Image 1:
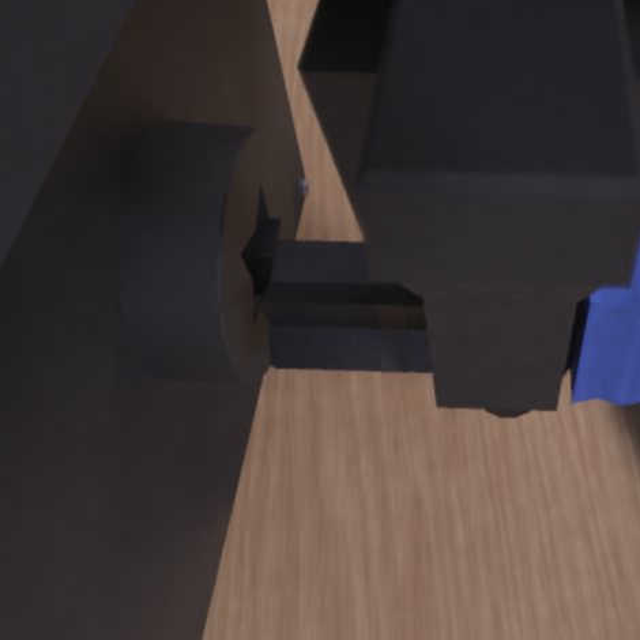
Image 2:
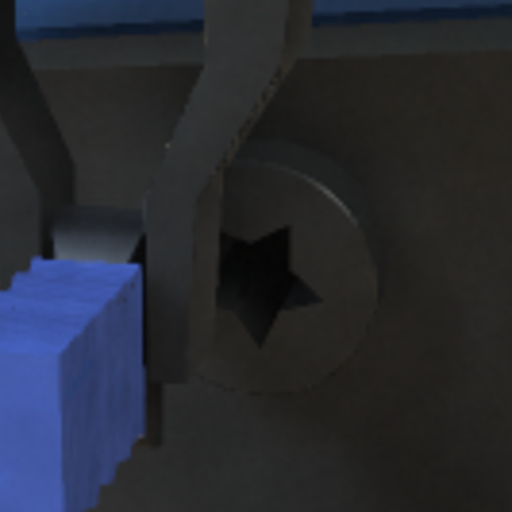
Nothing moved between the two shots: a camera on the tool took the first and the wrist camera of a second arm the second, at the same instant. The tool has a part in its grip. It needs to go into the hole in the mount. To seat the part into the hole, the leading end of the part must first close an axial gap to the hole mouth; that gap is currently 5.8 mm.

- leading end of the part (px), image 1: (278, 304)
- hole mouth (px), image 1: (263, 256)
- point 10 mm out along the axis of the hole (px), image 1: (326, 260)
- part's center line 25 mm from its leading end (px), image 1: (452, 309)
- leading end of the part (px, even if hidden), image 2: (167, 260)
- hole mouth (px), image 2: (253, 281)
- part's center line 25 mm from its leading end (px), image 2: (124, 307)
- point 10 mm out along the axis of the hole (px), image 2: (240, 302)
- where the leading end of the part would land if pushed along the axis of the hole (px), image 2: (175, 248)
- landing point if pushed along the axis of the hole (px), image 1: (237, 302)

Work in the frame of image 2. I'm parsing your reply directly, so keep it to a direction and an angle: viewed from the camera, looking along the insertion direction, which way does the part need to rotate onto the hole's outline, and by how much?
counterclockwise 4°

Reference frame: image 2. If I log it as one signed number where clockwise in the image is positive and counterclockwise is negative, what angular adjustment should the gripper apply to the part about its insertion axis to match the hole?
-4°

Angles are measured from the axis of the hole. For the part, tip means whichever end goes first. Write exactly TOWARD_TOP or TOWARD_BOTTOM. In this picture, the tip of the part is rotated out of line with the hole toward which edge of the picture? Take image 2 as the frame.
TOWARD_BOTTOM

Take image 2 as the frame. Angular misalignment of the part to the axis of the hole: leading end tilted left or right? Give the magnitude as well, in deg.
0 degrees

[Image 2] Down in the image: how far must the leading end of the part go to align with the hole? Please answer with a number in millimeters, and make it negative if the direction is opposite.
4.5

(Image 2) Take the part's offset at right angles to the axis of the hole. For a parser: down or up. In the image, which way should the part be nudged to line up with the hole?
down
